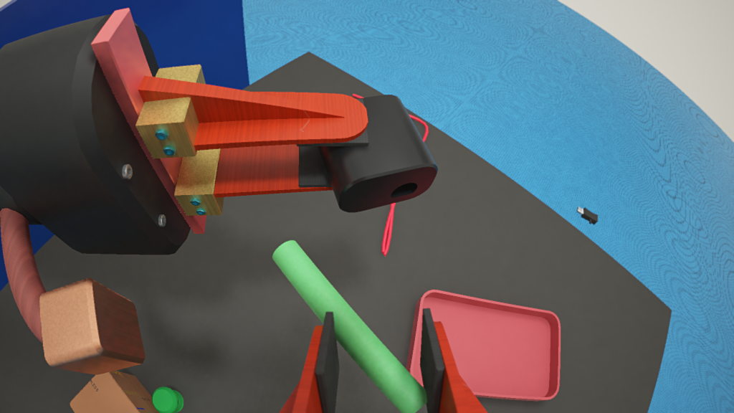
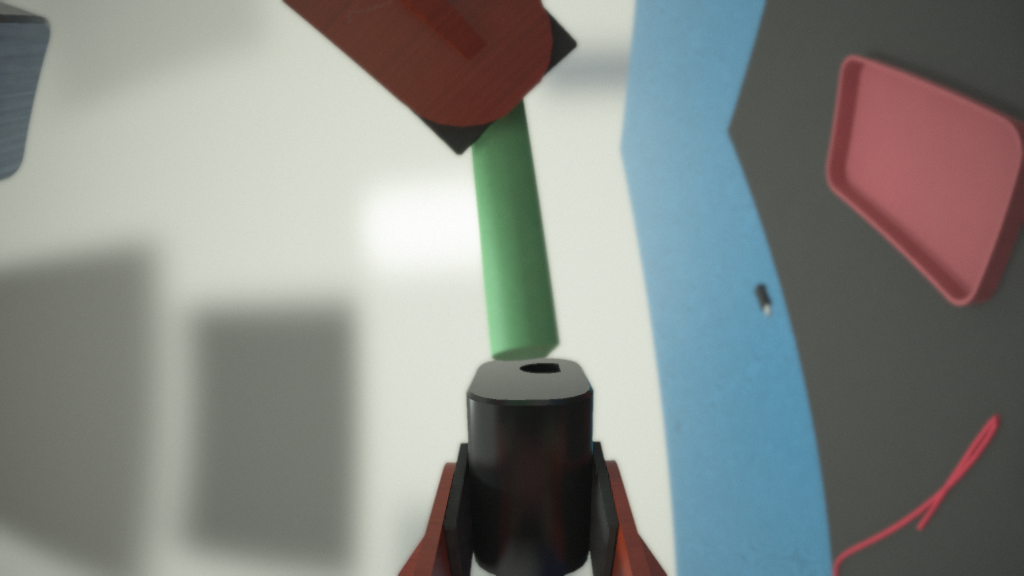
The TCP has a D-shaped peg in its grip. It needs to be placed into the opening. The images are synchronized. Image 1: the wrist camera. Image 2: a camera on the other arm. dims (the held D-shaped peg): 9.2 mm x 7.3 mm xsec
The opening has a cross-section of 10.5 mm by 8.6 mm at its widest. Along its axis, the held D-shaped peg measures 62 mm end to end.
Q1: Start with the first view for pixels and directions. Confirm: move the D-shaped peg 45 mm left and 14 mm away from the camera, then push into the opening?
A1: Not yet. That move goes the wrong way. Tilt the D-shaped peg's back end 21.3° left, pivoting on its tip. Turn it 10.2° clockwise, as seen from its back end. Move the D-shaped peg 45 mm right and 14 mm away from the camera. Then slide it straight in.
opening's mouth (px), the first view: (404, 191)
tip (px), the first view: (284, 250)
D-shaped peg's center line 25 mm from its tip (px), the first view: (333, 310)
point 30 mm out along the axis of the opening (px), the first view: (437, 264)
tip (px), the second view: (531, 353)
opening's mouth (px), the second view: (544, 367)
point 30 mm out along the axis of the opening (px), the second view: (542, 225)
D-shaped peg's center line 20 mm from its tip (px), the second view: (511, 197)
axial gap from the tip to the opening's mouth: 12 mm
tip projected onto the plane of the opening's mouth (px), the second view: (532, 451)
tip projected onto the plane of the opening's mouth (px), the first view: (276, 217)

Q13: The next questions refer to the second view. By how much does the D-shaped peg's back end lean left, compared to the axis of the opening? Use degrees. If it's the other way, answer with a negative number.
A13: 6.4
